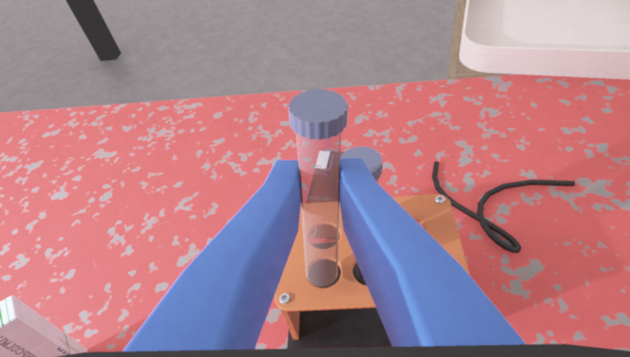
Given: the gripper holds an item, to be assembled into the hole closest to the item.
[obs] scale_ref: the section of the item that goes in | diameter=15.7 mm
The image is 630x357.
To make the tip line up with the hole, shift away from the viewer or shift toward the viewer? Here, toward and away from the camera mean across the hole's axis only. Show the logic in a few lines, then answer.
Tip at (321, 274), hole at (324, 271)
Gap along the axis ≈ 7.5 mm
Pushed straight in, it lands at (323, 281)
Its miss has a component of 9.4 px toward the viewer
Scale that way ≈ 1.72 px/mm
Offset = 9.4 / 1.72 = 5.5 mm
Answer: away
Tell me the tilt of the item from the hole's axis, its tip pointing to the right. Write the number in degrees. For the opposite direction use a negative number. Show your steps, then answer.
Tip at (321, 274)
50 mm back along its center line: (320, 206)
If it were straight, that would be at (306, 210)
The difference has a component of 14.2 px to the right
At about 2.43 px/mm, that's 14.2 / 2.43 = 5.8 mm
Its upper end leans asin(5.8 / 50) = 7° that way, so its tip points to the left
Answer: -7
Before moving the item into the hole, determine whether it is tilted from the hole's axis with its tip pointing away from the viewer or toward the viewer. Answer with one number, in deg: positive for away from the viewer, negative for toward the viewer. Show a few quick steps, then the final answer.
If it were straight, the item would be seen about 31° from end-on
It's seen about 33° from end-on
Its upper end leans 33 - 31 = 2° away from the viewer, so its tip points toward the viewer
Answer: -2
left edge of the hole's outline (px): (307, 275)
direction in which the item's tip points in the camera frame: [0.02, 0.72, 0.70]
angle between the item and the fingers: 66°
